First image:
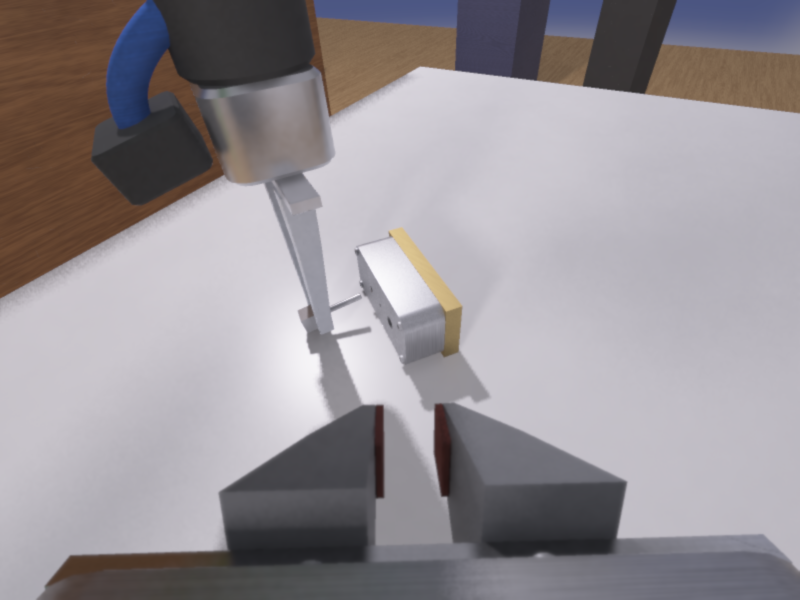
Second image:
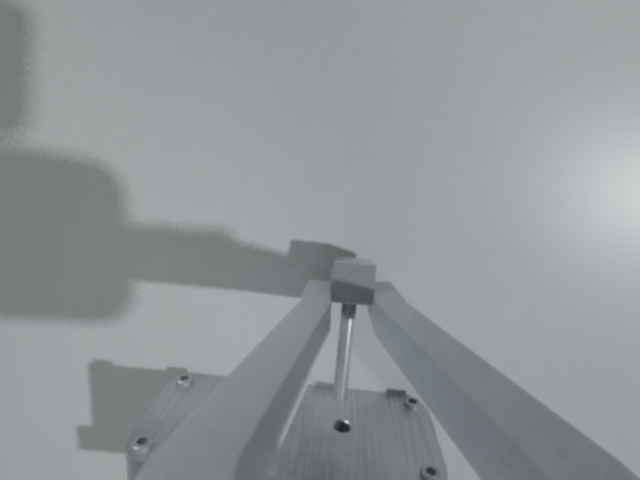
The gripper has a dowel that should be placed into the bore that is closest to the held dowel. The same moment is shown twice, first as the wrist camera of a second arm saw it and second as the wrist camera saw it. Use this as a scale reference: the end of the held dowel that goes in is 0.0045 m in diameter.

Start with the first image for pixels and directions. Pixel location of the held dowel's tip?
(361, 295)
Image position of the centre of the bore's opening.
(371, 289)
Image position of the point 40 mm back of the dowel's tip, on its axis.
(307, 319)
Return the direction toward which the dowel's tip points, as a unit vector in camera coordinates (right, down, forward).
[0.90, -0.41, 0.13]
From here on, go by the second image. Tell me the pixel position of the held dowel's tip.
(339, 399)
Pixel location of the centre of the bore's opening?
(342, 425)
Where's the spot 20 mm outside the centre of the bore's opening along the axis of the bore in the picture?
(348, 369)
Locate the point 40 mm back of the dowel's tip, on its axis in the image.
(352, 273)
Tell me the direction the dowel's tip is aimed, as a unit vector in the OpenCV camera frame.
[-0.10, 0.99, 0.09]
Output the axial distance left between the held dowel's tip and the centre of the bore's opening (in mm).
8.4 mm
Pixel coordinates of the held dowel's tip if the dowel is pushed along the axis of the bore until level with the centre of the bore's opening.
(336, 422)
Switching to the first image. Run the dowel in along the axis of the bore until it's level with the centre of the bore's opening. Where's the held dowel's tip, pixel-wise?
(372, 292)
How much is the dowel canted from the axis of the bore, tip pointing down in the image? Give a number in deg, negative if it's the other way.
-7
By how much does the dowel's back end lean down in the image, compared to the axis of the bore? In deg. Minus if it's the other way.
7
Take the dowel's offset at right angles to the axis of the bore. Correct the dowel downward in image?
No
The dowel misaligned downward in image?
Yes
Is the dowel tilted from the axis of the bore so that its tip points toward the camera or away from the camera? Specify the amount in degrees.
Toward, 7°
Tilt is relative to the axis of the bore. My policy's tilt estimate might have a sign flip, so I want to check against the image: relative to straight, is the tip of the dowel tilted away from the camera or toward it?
The tip is tilted toward the camera.
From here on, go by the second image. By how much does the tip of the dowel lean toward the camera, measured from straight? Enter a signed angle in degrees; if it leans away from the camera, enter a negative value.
9°
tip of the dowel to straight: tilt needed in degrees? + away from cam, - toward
+9°
